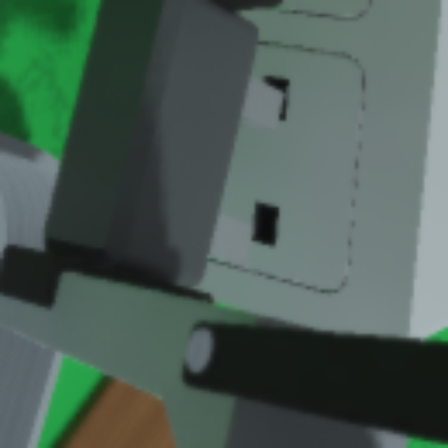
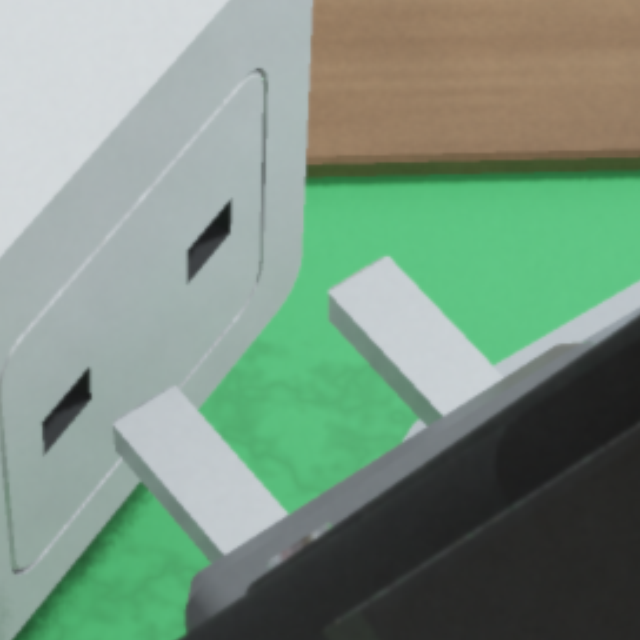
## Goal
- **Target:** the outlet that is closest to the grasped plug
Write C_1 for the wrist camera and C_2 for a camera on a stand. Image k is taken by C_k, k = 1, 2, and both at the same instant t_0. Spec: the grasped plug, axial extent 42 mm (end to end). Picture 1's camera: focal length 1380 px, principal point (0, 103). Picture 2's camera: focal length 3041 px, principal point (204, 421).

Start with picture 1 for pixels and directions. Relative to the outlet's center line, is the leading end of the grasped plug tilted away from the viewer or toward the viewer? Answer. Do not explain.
Away
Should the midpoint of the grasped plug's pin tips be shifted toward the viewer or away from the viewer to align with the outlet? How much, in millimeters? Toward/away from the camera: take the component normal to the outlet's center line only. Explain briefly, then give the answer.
Picture 1: leading end at (255, 177), outlet at (270, 161)
Picture 2: leading end at (249, 348), outlet at (139, 324)
Let g be the gap along the axis, d the offset away from picture 1's camera, and s the offset downward in picture 1
s ≈ 1.9 mm
In picture 1 it looks 2.9 mm out along the axis: 0.55 g + 0.83 d - 0.01 s = 2.9
In picture 2 it looks 9.1 mm out along the axis: 0.94 g + 0.35 d + 0.05 s = 9.1
Solving: g = 11.0 mm, d = -3.8 mm
Final answer: Away, 3.8 mm
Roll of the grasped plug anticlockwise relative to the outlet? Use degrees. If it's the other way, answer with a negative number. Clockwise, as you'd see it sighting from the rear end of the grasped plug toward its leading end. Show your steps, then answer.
Across its leading end, its midline runs from (236, 262) to (275, 93)
Matched to the outlet, that would run from (232, 261) to (279, 93)
So it's rolled about 3° anticlockwise
Final answer: 3
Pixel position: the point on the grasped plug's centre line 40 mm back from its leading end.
(112, 116)
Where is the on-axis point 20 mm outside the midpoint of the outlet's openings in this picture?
(202, 179)
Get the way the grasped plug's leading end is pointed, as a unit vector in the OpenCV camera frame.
[0.64, 0.25, 0.73]
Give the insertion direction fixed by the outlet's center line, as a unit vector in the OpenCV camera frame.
[0.68, -0.11, 0.72]
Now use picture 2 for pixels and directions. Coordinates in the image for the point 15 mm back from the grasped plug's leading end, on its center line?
(358, 469)
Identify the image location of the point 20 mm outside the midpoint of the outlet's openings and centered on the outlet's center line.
(338, 426)
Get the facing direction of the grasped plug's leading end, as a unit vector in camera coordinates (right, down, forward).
[-0.58, -0.67, 0.46]
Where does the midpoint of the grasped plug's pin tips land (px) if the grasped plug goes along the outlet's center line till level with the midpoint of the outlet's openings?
(139, 291)
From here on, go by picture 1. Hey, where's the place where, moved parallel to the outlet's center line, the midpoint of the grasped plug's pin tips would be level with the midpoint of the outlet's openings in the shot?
(292, 167)
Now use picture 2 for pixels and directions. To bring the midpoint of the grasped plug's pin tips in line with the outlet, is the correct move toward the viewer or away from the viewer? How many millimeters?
Away, 3.5 mm
